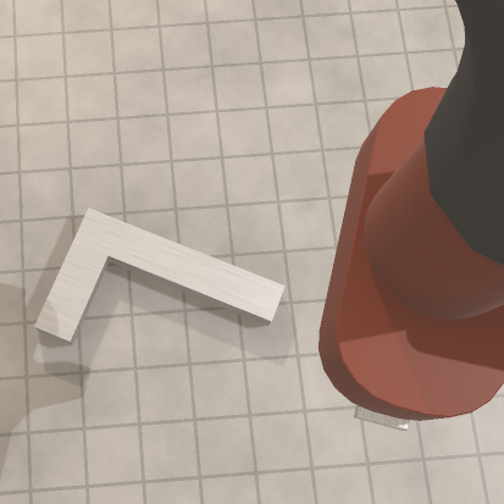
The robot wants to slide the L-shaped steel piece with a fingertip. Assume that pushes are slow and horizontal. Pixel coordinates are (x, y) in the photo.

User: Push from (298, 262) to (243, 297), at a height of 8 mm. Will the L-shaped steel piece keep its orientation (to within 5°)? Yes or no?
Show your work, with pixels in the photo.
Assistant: In the photo, it goes mostly left.
The center of mass is at (146, 274).
The push's line passes below the center of mass.
Pushing left, below the center of mass, turns it clockwise.
Answer: No
